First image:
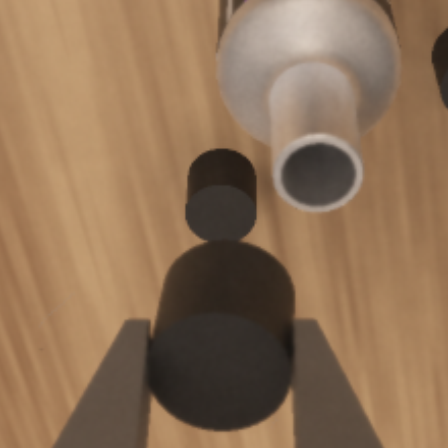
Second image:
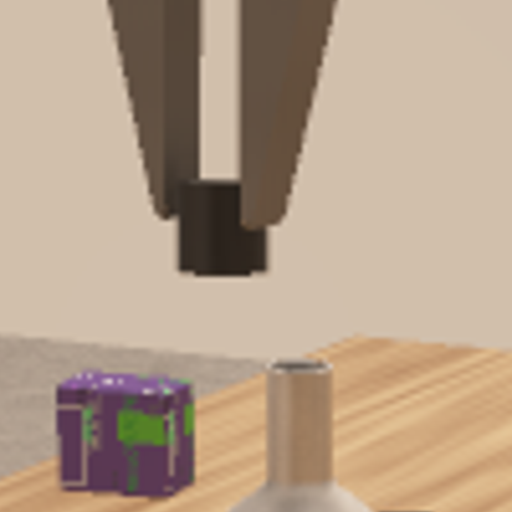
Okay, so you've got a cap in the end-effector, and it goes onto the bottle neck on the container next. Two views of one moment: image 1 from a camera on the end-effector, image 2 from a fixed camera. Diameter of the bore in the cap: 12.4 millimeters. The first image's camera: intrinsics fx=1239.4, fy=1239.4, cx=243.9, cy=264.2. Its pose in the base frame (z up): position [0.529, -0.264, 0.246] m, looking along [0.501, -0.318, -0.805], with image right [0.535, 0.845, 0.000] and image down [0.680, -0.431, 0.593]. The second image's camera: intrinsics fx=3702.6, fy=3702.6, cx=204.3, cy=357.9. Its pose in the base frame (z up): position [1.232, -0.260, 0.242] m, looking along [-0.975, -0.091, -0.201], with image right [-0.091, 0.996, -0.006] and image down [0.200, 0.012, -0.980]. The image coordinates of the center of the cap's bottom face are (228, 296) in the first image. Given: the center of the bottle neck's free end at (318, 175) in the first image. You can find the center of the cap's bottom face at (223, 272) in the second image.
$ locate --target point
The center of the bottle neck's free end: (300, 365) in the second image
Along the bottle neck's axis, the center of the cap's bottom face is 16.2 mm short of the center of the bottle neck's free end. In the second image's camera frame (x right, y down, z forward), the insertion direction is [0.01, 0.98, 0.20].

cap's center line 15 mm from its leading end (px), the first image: (218, 370)
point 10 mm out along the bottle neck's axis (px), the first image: (322, 219)
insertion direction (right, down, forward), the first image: [0.00, -0.59, 0.80]
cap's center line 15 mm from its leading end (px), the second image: (223, 185)
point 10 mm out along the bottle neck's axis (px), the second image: (300, 308)
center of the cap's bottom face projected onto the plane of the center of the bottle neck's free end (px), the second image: (224, 364)
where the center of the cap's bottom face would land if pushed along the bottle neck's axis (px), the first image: (230, 220)

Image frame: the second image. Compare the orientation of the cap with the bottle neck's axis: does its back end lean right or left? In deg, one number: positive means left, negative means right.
-0.1

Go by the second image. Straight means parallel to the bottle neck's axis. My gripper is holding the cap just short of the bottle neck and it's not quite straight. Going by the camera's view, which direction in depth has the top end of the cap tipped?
Away from the camera

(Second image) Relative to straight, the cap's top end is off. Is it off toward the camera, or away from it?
away

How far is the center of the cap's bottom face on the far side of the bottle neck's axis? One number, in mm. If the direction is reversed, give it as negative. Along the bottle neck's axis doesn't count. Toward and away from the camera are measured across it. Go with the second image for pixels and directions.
1

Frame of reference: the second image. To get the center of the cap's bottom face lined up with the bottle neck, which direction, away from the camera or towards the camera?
towards

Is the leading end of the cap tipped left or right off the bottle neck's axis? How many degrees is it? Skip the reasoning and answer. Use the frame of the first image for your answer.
right, 3.3°

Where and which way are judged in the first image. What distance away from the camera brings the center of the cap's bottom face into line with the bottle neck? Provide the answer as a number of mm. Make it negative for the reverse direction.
-6

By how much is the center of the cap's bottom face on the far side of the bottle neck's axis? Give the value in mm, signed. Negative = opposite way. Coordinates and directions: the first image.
6

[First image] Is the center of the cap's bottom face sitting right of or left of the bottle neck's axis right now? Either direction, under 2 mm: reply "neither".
left

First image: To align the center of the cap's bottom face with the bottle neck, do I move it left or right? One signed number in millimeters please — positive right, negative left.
12
